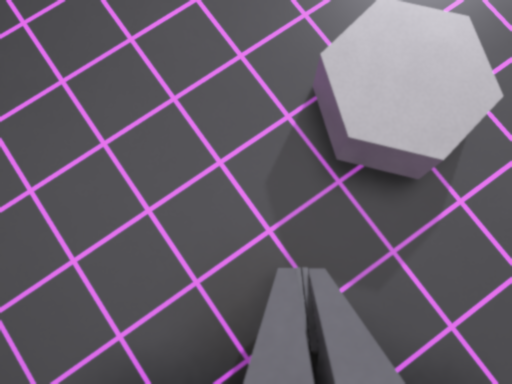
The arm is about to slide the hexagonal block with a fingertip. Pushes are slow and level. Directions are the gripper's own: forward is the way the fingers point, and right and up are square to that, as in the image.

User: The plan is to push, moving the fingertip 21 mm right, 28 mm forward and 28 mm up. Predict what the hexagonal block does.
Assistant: It slides along with almost no turn.
